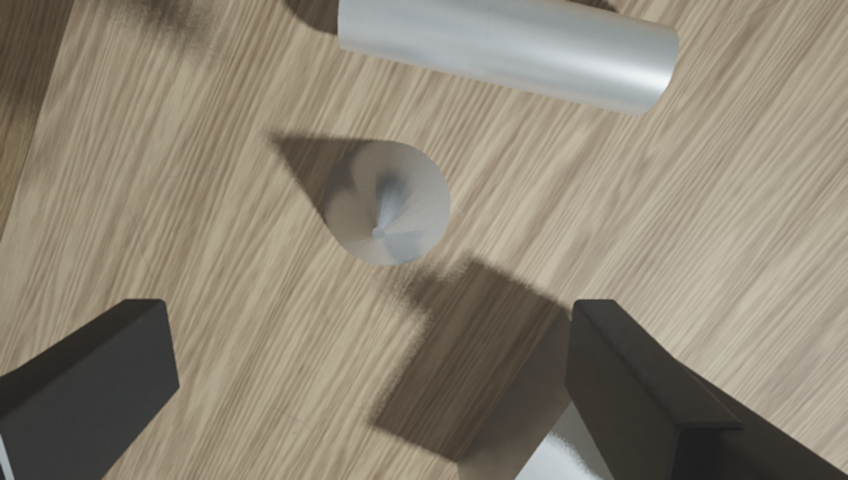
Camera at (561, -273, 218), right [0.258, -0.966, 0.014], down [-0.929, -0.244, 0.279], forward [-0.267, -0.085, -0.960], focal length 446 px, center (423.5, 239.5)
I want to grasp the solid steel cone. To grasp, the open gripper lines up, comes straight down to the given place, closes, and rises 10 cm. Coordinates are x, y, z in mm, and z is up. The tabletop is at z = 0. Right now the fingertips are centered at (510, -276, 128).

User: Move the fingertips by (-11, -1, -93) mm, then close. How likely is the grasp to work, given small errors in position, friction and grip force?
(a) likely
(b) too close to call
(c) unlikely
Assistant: c

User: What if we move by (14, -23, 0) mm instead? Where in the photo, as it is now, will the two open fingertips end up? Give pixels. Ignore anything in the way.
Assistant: (286, 311) and (685, 311)

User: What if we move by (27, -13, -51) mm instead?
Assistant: (308, 199) and (582, 200)

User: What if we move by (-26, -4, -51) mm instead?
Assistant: (253, 339) and (505, 339)

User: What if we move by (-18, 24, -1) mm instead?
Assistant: (61, 388) and (442, 387)

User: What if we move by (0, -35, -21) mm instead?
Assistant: (344, 334) and (662, 334)

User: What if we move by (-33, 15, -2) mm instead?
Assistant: (99, 445) and (460, 443)

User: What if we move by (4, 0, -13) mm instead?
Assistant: (204, 305) and (555, 305)

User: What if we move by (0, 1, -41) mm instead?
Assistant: (240, 278) and (522, 278)
